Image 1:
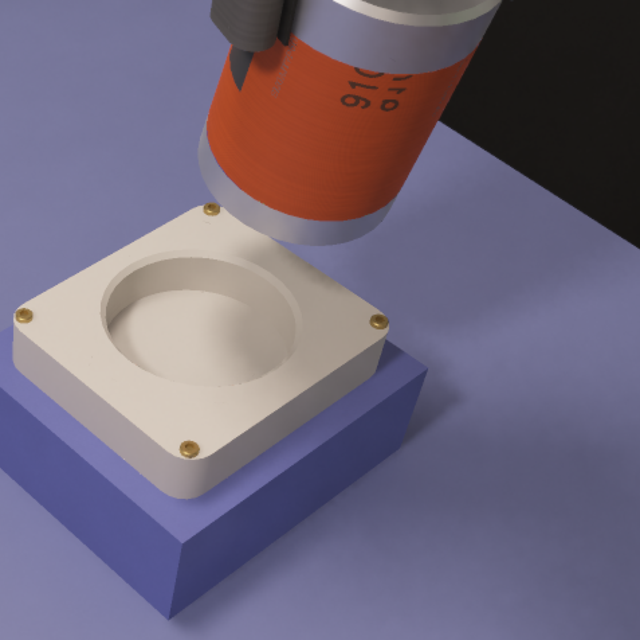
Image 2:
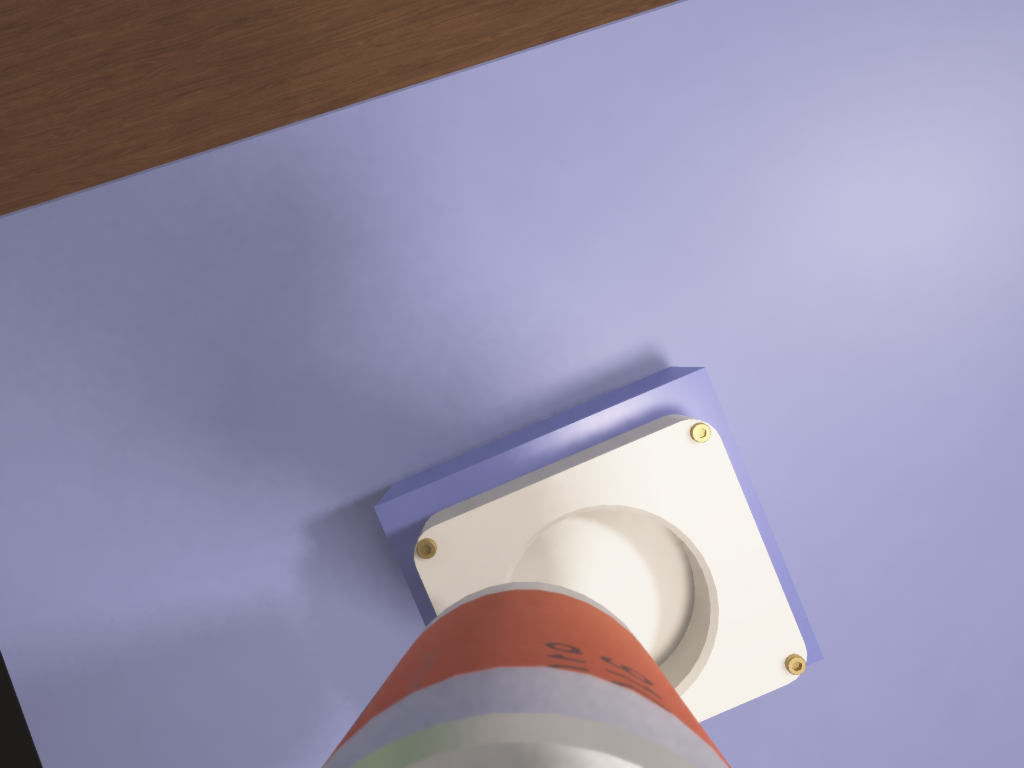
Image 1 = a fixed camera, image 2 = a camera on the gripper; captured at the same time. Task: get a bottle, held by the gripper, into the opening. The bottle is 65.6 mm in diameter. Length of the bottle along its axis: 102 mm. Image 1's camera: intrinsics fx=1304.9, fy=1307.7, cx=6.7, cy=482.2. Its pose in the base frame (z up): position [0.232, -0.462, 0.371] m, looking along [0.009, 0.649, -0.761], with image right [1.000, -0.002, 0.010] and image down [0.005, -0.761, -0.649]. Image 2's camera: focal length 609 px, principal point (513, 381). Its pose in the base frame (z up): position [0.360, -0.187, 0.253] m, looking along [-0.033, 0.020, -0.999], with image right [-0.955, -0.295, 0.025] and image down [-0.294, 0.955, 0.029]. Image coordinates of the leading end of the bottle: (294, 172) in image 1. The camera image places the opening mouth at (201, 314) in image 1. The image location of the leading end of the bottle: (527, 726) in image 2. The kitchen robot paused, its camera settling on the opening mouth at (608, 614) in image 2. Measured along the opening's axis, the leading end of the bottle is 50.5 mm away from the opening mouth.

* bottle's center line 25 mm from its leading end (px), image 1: (319, 115)
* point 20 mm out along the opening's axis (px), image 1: (208, 270)
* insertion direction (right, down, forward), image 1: [-0.01, 0.65, 0.76]
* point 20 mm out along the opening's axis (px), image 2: (621, 643)
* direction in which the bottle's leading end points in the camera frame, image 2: [0.02, 0.17, 0.99]
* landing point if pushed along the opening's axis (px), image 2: (519, 631)
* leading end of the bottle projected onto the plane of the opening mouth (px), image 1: (269, 290)
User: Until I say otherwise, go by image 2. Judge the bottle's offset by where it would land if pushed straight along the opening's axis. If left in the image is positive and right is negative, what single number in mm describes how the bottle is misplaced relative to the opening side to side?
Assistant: +29 mm
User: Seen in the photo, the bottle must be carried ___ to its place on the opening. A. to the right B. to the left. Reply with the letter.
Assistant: A
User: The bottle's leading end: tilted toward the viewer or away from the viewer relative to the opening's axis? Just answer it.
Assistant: away
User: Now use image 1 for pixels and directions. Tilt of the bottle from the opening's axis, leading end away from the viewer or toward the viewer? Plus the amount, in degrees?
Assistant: 8 degrees away
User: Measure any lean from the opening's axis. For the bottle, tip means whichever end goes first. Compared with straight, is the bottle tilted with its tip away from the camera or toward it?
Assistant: It's tilted with its tip away from the camera.
